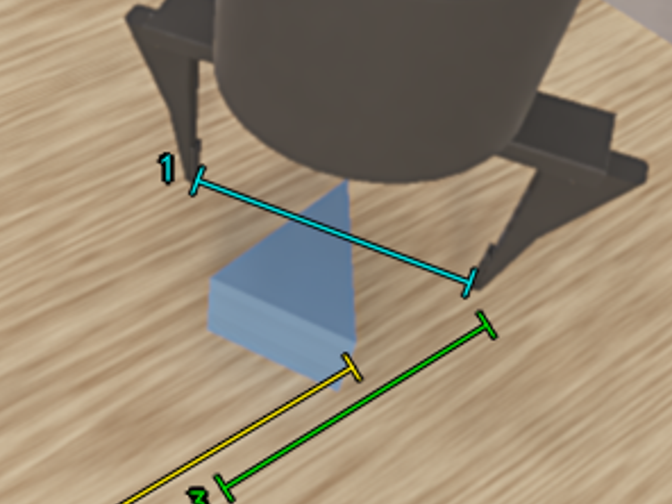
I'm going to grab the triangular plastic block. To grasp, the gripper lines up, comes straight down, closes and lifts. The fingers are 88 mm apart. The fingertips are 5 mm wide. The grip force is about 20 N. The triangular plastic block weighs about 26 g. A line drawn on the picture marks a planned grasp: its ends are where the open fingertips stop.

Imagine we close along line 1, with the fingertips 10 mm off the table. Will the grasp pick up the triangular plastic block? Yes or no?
Yes
